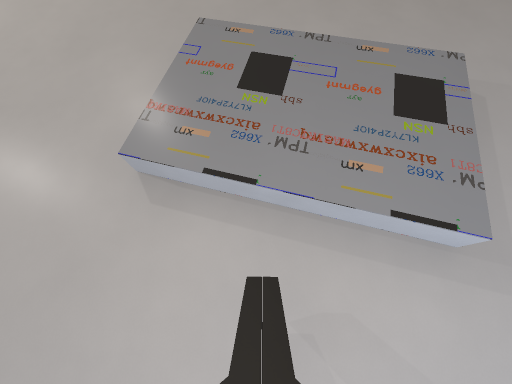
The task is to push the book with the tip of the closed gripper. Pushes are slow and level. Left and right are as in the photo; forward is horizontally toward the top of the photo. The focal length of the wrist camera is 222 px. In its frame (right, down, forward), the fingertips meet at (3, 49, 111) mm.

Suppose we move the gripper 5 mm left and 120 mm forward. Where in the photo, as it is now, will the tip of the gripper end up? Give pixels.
(253, 107)

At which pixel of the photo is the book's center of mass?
(303, 111)

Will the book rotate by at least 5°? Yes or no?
Yes
